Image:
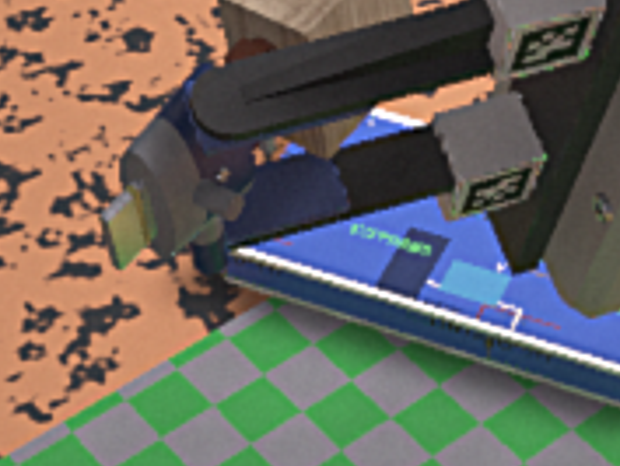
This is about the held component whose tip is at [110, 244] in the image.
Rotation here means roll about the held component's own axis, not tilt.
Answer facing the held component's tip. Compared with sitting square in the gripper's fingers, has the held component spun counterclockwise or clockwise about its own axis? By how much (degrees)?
18.4° counterclockwise

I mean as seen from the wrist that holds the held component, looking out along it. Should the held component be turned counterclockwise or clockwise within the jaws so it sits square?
Counterclockwise

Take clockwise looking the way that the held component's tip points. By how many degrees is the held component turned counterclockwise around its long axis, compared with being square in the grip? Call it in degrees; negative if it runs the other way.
-18.4
